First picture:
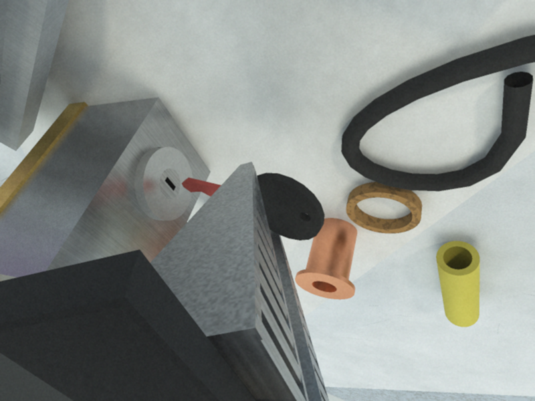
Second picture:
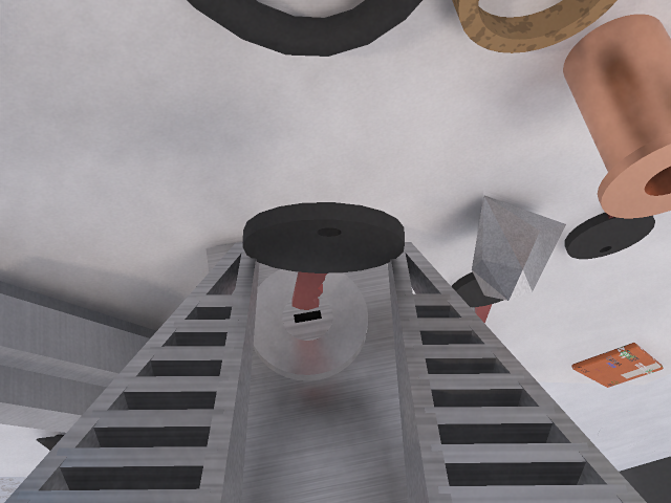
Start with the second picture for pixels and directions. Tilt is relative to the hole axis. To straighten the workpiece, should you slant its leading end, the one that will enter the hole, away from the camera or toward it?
toward
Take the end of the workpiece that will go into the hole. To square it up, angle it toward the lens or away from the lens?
Toward the lens
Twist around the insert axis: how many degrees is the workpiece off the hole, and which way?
10°, clockwise
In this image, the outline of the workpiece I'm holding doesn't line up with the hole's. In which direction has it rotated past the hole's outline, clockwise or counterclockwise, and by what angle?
Clockwise, 10°.
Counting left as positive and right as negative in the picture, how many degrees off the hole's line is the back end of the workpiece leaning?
-5°
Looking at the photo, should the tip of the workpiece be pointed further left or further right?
It should be pointed further right.
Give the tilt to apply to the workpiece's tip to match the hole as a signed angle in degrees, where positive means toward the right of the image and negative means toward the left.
+5°
